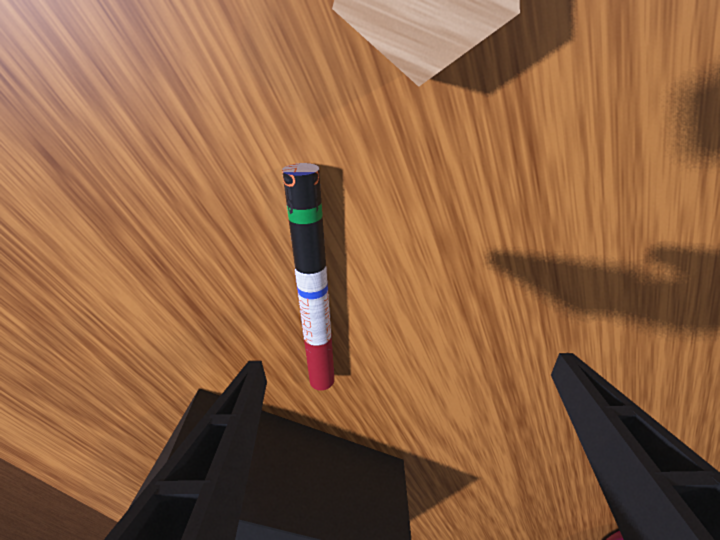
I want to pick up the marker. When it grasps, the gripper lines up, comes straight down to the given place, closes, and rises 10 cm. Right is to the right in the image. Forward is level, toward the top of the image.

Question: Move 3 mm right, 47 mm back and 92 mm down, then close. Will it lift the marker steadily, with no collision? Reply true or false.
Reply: false

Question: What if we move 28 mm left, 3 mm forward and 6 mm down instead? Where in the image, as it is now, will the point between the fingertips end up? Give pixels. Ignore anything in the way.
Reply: (303, 341)

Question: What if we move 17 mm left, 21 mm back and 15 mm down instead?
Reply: (346, 374)

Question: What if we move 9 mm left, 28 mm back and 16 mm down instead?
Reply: (369, 387)

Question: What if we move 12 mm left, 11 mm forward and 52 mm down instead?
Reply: (361, 234)

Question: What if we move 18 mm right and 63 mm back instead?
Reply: (446, 486)

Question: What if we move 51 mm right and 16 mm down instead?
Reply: (574, 325)

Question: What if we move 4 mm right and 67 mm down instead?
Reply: (401, 239)
